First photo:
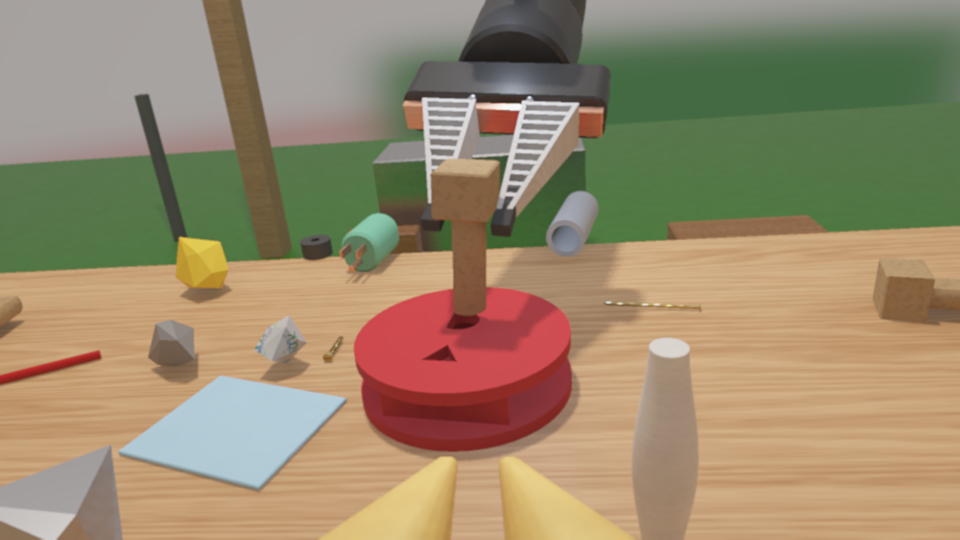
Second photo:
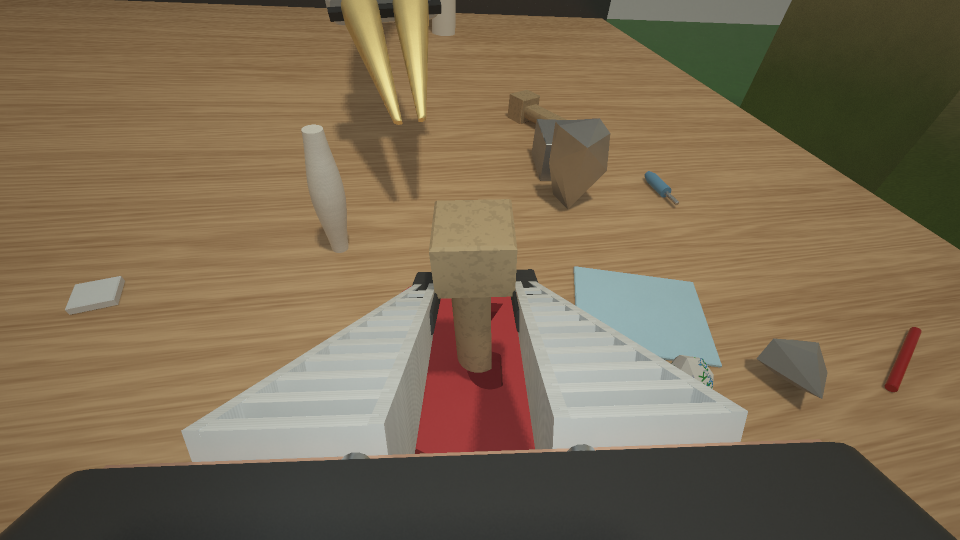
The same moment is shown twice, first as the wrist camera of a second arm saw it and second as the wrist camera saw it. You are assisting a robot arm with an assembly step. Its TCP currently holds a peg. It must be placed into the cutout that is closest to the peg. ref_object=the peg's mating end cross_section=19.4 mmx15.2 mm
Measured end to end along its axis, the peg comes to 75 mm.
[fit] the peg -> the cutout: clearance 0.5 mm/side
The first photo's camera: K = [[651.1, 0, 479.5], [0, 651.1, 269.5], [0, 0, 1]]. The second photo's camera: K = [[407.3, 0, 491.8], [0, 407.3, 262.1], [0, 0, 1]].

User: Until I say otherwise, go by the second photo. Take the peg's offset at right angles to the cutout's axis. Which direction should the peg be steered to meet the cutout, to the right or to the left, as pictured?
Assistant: It should be steered to the right.
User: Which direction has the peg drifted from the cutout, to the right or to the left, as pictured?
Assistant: It has drifted to the left.
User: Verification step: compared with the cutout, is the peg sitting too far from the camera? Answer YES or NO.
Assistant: YES
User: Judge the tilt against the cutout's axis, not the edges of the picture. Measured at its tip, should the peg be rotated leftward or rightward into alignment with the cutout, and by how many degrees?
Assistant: Leftward, 4°
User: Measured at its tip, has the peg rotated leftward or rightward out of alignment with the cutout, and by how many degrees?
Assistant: Rightward, 4°
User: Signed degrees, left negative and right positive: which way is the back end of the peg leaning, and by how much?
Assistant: -4°
